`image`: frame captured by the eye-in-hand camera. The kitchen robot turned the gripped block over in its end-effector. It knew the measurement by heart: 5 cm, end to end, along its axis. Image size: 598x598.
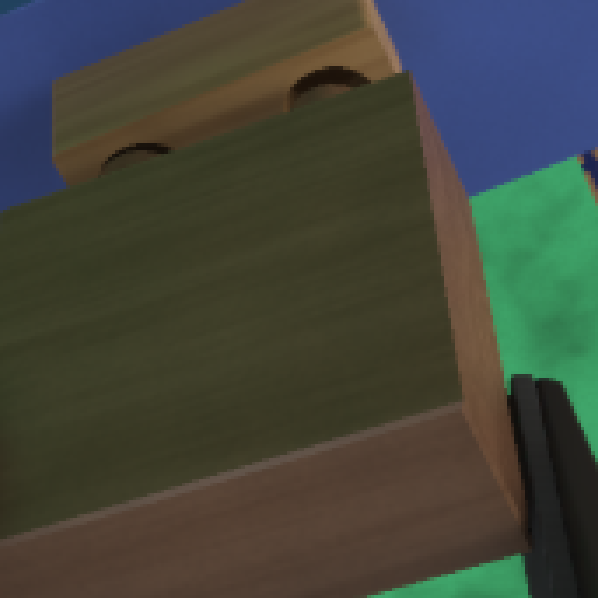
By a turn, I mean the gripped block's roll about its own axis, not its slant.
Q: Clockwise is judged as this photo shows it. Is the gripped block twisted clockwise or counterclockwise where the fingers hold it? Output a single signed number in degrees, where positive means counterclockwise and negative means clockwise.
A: 23.1
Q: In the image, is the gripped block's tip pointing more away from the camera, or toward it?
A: away
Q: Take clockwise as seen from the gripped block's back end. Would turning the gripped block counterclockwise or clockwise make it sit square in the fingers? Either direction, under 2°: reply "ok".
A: clockwise
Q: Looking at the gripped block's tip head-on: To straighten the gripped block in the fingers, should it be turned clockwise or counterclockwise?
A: counterclockwise
